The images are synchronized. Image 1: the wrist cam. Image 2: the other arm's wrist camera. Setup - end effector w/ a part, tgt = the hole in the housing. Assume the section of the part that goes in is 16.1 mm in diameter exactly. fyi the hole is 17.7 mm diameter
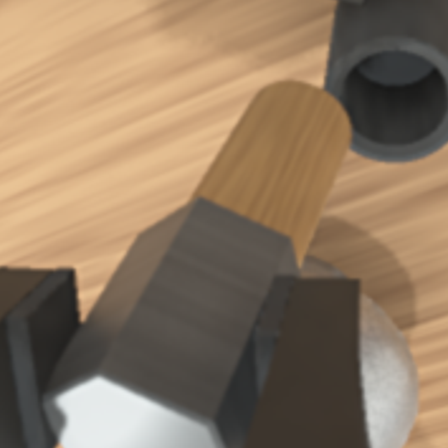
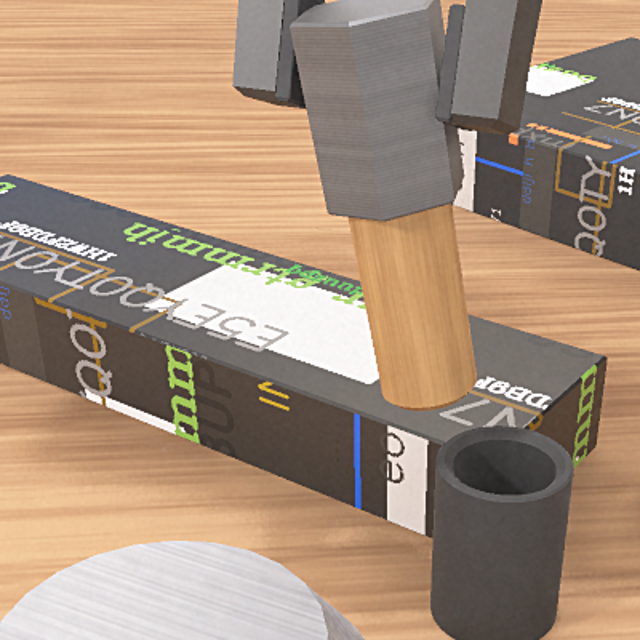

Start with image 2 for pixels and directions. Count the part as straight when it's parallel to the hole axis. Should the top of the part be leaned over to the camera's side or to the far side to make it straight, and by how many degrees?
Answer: To the camera's side, 2.1 degrees.
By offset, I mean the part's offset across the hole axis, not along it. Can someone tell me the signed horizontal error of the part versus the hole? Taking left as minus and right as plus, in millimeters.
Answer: -13.1 mm
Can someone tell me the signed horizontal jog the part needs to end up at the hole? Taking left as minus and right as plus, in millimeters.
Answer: +13.1 mm
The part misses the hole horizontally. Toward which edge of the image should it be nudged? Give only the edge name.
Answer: right
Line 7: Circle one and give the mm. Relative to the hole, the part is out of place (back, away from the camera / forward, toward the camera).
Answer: Back, away from the camera, 5.2 mm
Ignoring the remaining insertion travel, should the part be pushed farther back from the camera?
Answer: No.
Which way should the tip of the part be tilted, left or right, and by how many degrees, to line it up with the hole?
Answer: Left, 10.5 degrees
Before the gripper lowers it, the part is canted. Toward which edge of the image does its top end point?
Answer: Left
